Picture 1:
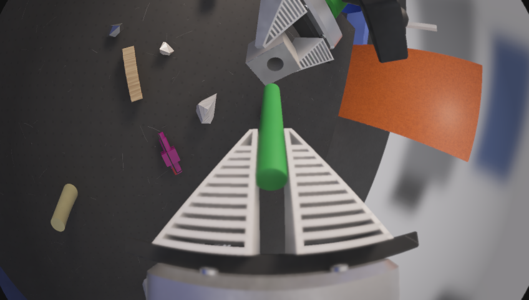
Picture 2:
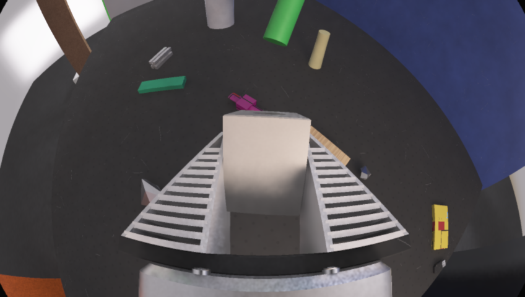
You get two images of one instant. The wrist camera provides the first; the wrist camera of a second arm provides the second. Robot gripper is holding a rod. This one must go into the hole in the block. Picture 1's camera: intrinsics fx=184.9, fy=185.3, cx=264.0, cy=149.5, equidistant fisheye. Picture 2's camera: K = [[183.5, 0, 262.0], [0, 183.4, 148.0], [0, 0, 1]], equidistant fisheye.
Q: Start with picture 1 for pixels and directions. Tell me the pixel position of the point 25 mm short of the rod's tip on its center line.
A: (271, 107)

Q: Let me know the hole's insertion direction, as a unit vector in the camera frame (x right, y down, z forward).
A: [0.00, -0.85, 0.53]

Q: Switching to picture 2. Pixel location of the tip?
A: (274, 41)

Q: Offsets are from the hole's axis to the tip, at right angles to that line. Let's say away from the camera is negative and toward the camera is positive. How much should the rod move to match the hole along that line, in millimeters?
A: +4 mm

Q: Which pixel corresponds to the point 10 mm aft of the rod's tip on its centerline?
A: (282, 21)

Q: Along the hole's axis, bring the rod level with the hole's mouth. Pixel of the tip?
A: (271, 113)

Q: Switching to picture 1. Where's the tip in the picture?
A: (271, 90)

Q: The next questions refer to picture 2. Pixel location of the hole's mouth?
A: (269, 113)

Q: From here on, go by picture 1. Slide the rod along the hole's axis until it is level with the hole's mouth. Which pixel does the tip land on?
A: (270, 65)

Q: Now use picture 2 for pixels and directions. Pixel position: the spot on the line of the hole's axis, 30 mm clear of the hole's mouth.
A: (272, 40)

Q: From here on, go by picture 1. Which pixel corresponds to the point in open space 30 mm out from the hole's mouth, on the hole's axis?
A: (277, 88)

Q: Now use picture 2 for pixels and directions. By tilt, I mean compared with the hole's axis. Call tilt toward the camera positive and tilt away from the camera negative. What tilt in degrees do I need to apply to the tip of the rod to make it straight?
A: +9°

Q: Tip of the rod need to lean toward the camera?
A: Yes

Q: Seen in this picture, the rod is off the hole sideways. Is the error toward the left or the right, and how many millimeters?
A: Toward the right, 1 mm

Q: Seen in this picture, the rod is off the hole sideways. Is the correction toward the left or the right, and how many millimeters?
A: Toward the left, 1 mm

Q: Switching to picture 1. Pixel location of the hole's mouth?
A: (275, 64)

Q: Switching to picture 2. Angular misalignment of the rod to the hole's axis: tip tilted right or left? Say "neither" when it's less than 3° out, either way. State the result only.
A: left

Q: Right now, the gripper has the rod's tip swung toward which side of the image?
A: Left

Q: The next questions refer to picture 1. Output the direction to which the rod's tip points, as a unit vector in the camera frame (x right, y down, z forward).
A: [0.04, -0.63, 0.78]
